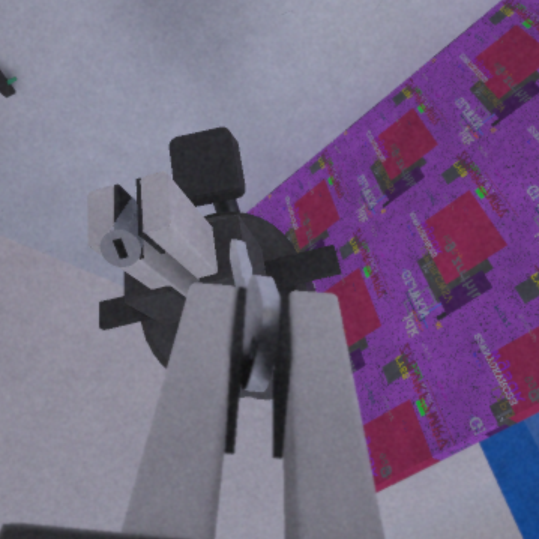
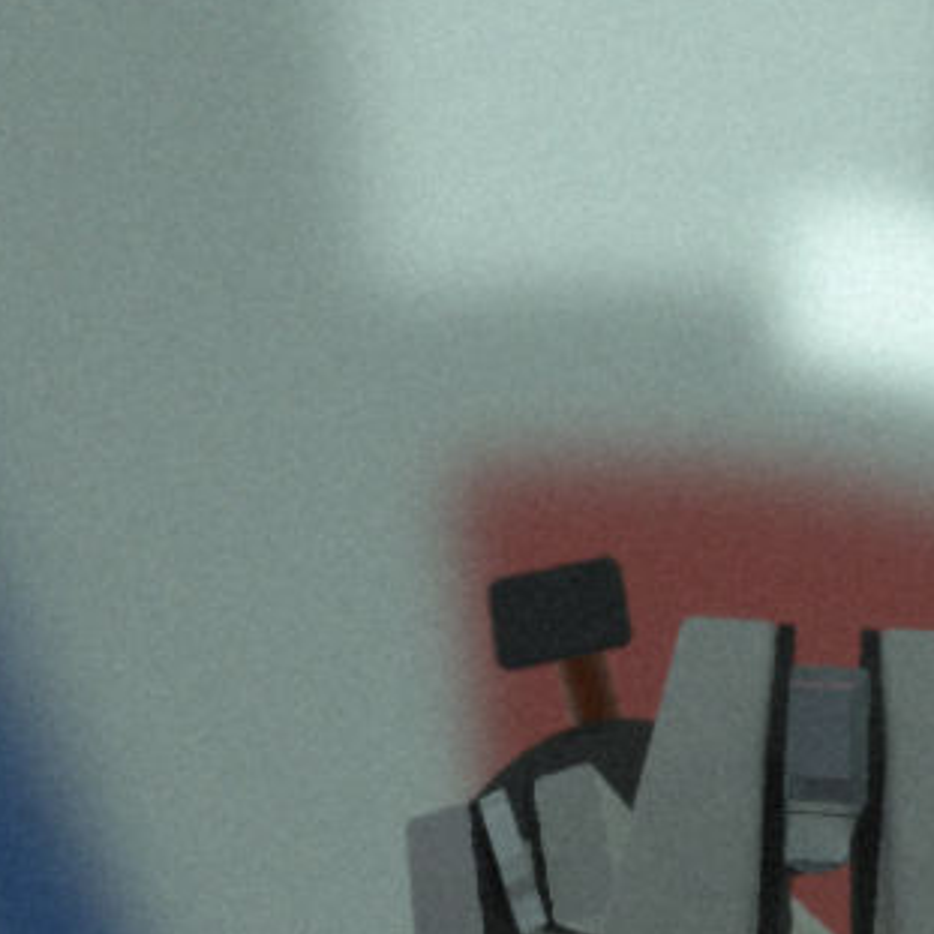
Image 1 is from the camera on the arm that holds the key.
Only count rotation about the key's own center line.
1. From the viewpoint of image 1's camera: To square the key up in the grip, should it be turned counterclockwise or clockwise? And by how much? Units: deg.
Counterclockwise, 9.2°
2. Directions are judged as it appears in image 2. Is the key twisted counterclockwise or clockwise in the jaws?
Counterclockwise
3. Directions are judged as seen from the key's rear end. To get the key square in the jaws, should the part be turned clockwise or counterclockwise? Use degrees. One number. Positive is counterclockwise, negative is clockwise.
9.2
